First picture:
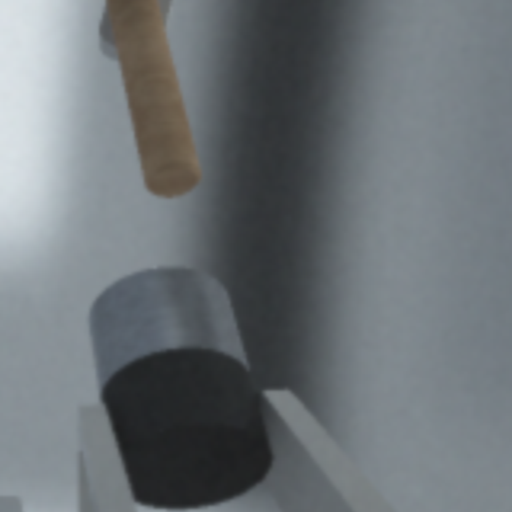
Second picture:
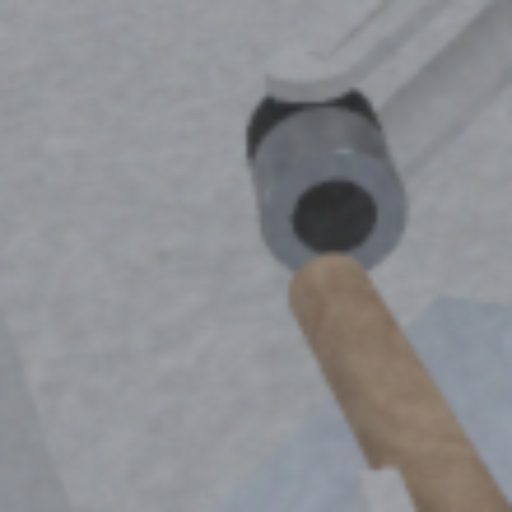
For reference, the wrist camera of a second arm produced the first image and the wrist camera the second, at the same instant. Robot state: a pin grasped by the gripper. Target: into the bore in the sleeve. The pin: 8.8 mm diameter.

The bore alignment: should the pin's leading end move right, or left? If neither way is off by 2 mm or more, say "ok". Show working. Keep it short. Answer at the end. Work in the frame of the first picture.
Leading end at (174, 183), bore at (157, 312)
Gap along the axis ≈ 29.2 mm
Pushed straight in, it lands at (211, 328)
Its miss has a component of 48.5 px right
Scale that way ≈ 7.61 px/mm
Offset = 48.5 / 7.61 = 6.4 mm
Final answer: left

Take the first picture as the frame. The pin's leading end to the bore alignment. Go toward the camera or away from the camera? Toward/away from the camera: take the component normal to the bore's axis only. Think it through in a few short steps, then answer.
The first picture: leading end at (174, 183), bore at (157, 312)
The second picture: leading end at (326, 287), bore at (334, 217)
Let g be the gap along the axis, d the offset away from the first picture's camera, and s the offset to the right in the first picture
s ≈ 6.4 mm
In the first picture it looks 19.2 mm out along the axis: 0.78 g - 0.63 d + 0.02 s = 19.2
In the second picture it looks -2.8 mm across the axis (right is positive): -0.92 d + 0.38 s = -2.8
Solving: g = 29.0 mm, d = 5.7 mm
Final answer: toward

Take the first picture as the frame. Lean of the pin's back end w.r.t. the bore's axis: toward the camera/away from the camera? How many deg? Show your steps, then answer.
Leading end at (174, 183)
30 mm back along its center line: (142, 48)
If it were straight, that would be at (144, 68)
The difference has a component of 21.4 px toward the camera
At about 4.62 px/mm, that's 21.4 / 4.62 = 4.6 mm
Its back end leans asin(4.6 / 30) = 9° that way, so its leading end points away from the camera
Final answer: toward, 9°

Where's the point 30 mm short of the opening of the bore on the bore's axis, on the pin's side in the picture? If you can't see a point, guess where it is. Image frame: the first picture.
(126, 163)

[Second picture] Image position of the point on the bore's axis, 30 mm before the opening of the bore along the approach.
(370, 346)

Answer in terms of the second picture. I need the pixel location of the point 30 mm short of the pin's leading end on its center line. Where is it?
(420, 455)

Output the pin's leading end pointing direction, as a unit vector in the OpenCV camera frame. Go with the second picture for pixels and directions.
[-0.15, -0.49, 0.86]

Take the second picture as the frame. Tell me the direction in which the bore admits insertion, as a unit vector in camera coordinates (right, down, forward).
[0.00, -0.49, 0.87]

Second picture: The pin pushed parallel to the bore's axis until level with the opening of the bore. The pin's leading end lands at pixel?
(297, 168)

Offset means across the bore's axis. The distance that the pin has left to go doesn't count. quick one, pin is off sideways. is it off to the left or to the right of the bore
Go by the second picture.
to the left

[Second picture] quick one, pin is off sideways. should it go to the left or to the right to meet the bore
to the right
